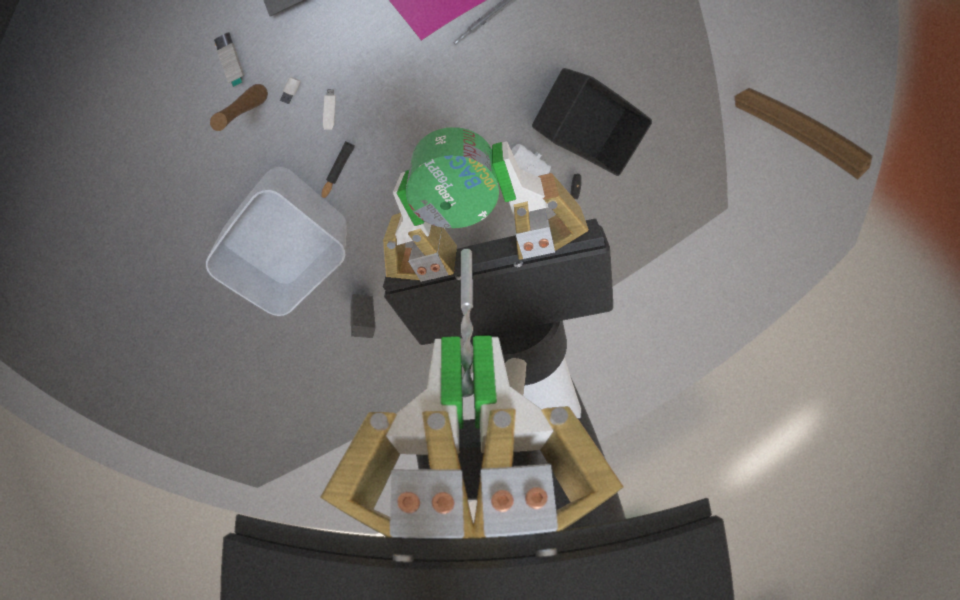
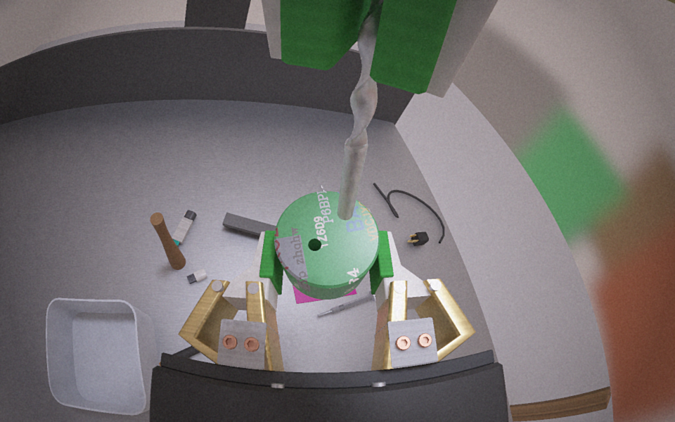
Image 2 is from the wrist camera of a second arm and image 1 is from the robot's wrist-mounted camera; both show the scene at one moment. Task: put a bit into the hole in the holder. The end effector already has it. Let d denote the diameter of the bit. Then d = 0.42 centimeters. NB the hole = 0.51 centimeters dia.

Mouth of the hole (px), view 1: (445, 205)
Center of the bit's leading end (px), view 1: (466, 251)
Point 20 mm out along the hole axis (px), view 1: (444, 236)
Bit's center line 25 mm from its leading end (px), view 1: (466, 303)
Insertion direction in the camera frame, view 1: [-0.05, -0.82, 0.56]
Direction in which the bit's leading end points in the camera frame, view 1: [-0.03, -0.83, 0.56]
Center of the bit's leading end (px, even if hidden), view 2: (344, 214)
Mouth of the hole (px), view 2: (314, 244)
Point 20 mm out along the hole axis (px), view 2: (314, 220)
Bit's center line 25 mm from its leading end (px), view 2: (355, 148)
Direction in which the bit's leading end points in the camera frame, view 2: [-0.06, 0.48, 0.87]
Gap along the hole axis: 29.1 mm
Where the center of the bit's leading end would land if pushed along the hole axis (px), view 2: (337, 251)
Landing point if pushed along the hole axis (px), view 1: (465, 204)
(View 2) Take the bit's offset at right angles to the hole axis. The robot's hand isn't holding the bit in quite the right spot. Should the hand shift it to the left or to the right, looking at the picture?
It should shift it to the left.
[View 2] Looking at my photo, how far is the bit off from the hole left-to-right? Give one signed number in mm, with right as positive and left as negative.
+8.6 mm
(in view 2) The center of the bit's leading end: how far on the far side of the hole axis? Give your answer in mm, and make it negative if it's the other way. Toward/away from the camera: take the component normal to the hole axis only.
-2.0
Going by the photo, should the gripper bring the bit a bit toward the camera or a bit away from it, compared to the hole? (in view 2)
A bit away from the camera, 2.0 mm.
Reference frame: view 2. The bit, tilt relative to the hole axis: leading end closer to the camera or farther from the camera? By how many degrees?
0 degrees
